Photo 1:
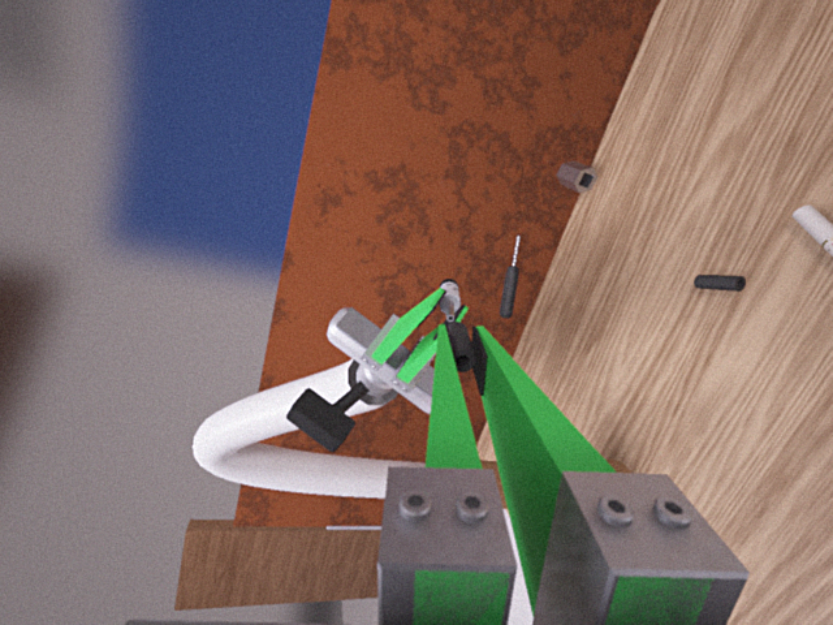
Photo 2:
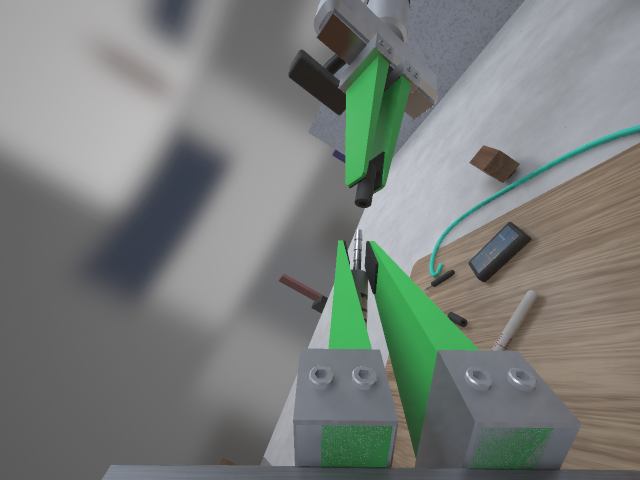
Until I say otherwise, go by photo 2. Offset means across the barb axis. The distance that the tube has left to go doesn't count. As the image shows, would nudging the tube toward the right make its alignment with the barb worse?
Yes
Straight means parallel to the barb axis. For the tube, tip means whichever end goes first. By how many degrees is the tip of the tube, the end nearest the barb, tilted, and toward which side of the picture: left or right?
5.8° to the left
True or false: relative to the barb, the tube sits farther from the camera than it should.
True
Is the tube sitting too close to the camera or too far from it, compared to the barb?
Too far
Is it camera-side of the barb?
No.
